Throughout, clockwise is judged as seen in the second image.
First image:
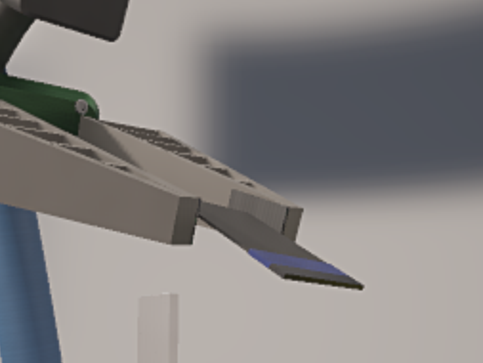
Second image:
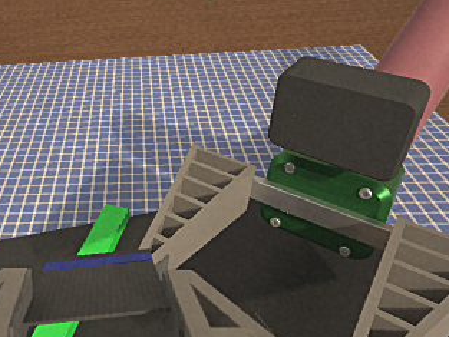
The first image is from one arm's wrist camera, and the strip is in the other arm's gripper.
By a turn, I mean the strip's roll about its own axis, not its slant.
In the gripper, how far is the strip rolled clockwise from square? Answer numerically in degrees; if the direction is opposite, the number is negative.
-7
